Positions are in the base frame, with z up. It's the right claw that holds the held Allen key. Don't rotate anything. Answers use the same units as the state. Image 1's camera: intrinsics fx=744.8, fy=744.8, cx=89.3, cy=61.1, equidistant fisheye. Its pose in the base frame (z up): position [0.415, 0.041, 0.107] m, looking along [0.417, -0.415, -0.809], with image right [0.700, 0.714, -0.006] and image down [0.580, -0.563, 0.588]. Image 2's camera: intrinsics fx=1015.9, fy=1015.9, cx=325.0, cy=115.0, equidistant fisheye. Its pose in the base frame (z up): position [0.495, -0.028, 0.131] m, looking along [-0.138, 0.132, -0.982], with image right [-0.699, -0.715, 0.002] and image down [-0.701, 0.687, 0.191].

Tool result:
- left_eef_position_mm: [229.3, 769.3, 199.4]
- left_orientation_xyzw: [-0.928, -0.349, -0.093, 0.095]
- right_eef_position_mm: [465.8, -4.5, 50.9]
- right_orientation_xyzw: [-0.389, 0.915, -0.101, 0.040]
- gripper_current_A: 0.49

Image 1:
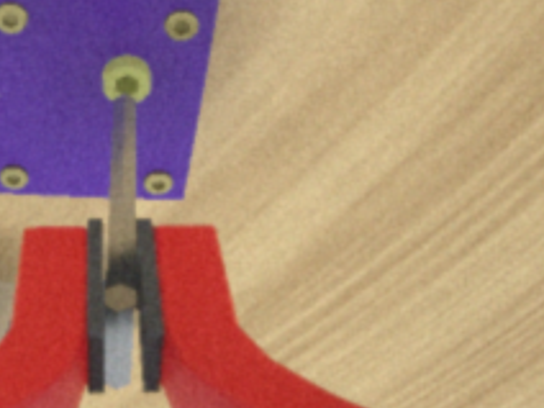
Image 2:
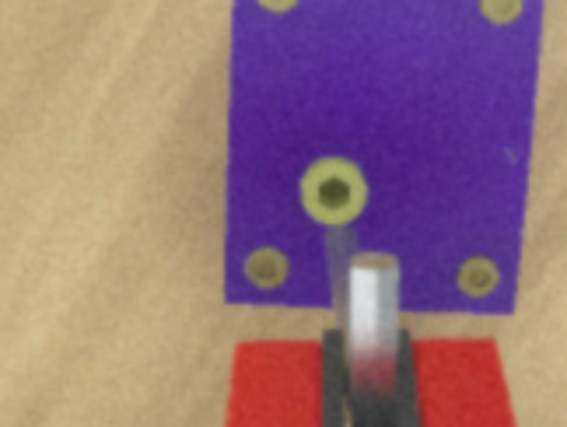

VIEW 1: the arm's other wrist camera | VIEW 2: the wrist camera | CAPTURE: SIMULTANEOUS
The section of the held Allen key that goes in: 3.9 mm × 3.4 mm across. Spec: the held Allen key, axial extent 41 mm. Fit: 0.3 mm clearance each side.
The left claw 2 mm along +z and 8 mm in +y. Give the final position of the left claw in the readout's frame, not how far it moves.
[229.3, 777.3, 201.4]
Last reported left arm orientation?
[-0.928, -0.349, -0.093, 0.095]
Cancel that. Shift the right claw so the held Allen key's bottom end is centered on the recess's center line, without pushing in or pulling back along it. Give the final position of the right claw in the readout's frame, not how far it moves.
[468.4, -6.0, 50.9]
